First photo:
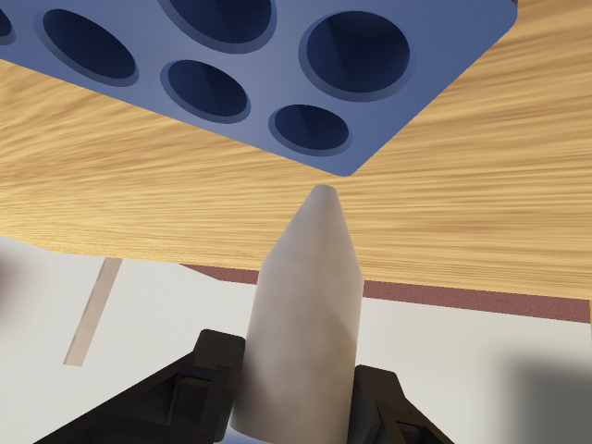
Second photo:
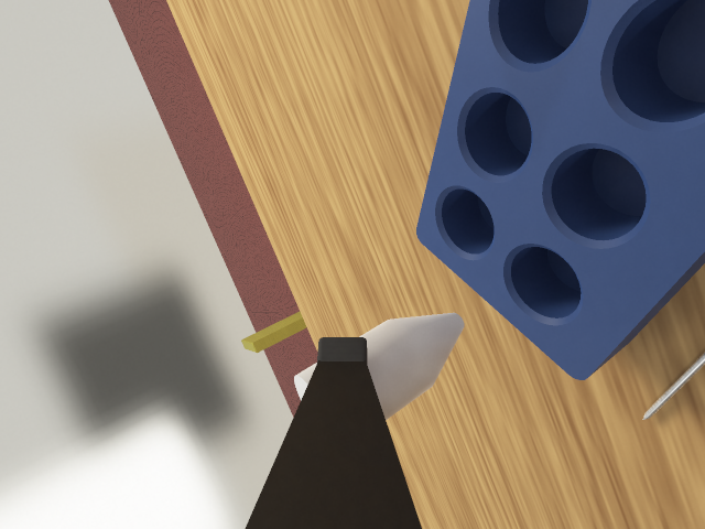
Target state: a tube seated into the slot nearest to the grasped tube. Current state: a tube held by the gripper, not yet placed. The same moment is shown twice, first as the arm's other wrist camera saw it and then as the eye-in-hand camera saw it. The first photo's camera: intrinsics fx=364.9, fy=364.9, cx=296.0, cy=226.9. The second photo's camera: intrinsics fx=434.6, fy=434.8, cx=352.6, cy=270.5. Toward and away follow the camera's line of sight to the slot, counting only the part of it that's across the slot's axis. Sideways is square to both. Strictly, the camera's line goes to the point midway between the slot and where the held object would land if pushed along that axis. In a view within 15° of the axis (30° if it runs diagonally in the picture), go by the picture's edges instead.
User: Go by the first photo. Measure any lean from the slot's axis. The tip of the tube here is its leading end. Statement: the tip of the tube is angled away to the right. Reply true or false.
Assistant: false

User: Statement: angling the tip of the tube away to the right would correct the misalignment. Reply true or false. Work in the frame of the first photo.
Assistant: true

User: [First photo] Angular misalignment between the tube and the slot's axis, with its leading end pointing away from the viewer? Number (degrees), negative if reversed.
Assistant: 0

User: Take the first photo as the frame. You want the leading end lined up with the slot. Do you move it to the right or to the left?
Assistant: Right

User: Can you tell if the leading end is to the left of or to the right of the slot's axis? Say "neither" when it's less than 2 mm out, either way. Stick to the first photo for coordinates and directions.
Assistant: neither

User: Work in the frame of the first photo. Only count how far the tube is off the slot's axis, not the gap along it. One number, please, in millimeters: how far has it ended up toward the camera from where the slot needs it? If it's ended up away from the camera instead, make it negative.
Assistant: -4.9 mm
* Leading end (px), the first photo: (324, 190)
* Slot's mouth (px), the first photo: (355, 62)
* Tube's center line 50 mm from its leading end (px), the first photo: (292, 400)
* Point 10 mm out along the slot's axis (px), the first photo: (349, 91)
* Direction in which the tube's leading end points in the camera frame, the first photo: [0.16, -0.93, 0.32]
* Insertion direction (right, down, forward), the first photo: [0.21, -0.92, 0.32]
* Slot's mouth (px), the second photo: (539, 285)
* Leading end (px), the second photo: (457, 320)
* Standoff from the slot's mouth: 37.5 mm
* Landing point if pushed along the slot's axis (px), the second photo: (528, 277)
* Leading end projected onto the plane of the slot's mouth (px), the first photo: (349, 74)

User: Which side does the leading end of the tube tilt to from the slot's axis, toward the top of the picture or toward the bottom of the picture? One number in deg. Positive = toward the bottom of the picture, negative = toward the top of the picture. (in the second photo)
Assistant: -2

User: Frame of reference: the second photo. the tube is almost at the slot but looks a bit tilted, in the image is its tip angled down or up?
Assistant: its tip is angled up.

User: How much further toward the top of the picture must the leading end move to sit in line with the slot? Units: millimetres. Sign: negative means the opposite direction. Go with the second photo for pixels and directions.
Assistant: -4.6

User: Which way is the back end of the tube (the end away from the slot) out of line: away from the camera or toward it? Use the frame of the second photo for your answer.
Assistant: Away from the camera

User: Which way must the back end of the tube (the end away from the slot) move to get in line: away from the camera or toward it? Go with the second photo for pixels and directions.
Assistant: Toward it
